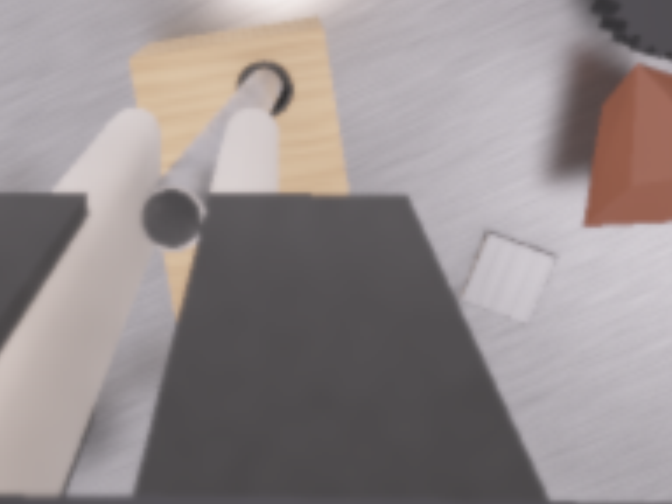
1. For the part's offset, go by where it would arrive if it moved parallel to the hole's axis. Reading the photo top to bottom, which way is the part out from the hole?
Toward the top
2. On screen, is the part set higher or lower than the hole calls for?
higher
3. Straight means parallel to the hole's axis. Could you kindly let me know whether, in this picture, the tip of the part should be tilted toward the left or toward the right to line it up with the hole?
The tip should be tilted toward the left.
